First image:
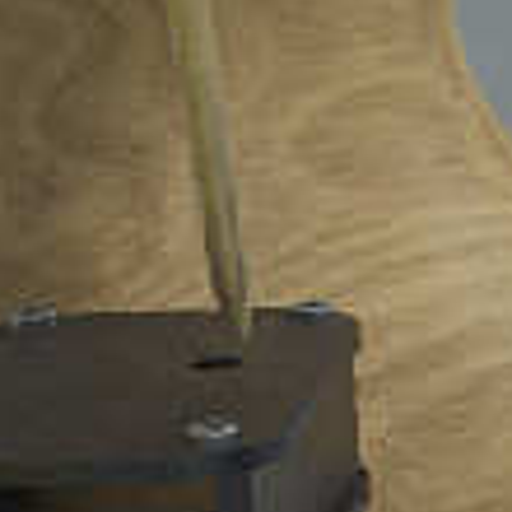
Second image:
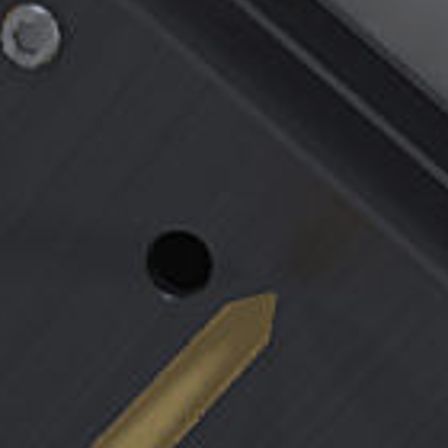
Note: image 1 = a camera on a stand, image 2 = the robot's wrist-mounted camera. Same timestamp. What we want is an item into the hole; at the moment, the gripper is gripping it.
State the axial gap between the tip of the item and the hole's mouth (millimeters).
2.7 mm

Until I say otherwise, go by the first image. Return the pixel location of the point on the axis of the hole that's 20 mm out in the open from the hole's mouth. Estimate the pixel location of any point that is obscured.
(199, 145)

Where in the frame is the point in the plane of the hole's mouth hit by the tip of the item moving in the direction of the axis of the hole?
(244, 378)

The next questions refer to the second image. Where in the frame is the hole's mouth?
(177, 265)

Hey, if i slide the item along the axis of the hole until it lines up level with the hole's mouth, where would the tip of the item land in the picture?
(283, 283)

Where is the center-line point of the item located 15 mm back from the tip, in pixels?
(193, 381)

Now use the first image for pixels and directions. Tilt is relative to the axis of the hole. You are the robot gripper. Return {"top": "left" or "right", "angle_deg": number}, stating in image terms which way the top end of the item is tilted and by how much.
{"top": "left", "angle_deg": 5}

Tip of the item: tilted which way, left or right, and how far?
5° to the right

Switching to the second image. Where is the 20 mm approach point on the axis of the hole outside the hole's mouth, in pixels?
(85, 358)

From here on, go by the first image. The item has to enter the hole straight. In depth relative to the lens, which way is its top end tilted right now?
Away from the lens

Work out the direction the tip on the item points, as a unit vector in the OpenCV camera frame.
[0.16, 0.99, 0.06]

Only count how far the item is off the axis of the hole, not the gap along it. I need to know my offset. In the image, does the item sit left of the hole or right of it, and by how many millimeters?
Right of it, 2.7 mm

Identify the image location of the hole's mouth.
(214, 363)

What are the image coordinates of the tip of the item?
(242, 348)

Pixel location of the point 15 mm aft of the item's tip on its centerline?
(216, 182)

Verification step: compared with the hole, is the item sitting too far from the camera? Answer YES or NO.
NO

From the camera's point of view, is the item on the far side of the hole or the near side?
The near side

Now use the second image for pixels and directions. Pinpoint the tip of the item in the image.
(272, 295)

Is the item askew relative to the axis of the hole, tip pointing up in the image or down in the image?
up

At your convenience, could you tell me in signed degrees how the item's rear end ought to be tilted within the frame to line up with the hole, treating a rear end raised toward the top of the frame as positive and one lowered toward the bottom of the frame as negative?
+4°
